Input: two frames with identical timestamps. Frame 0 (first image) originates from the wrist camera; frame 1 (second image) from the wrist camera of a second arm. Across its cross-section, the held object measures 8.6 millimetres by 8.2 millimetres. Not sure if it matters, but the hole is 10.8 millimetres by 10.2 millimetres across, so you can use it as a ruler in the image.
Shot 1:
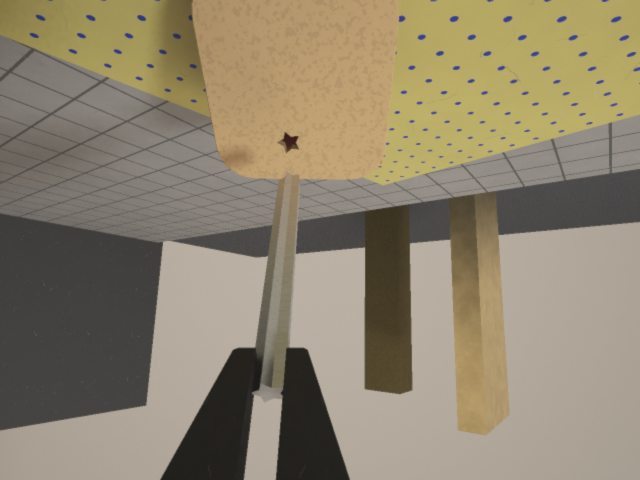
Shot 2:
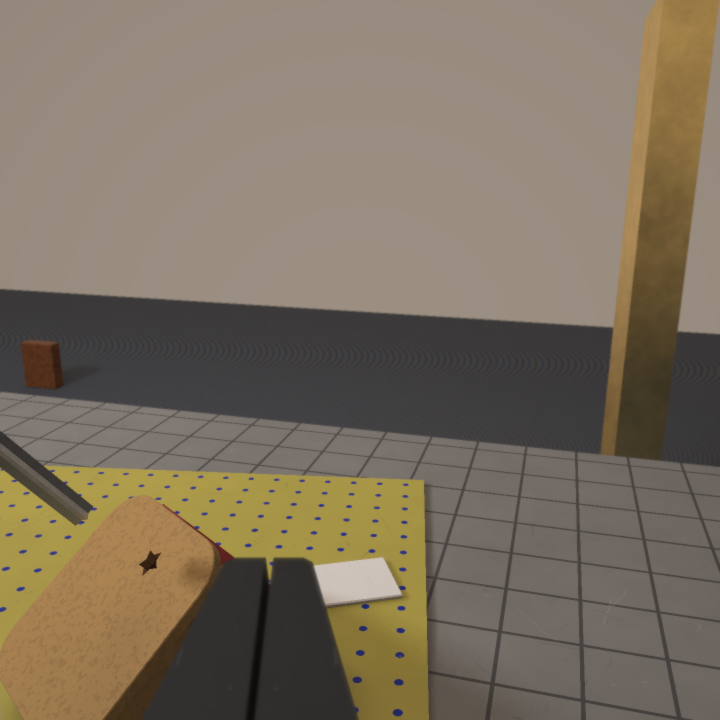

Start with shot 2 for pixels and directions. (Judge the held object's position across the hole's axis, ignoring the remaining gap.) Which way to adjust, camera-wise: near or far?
Near.
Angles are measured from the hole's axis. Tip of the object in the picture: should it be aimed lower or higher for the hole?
higher
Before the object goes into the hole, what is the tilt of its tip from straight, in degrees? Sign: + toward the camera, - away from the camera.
+2°
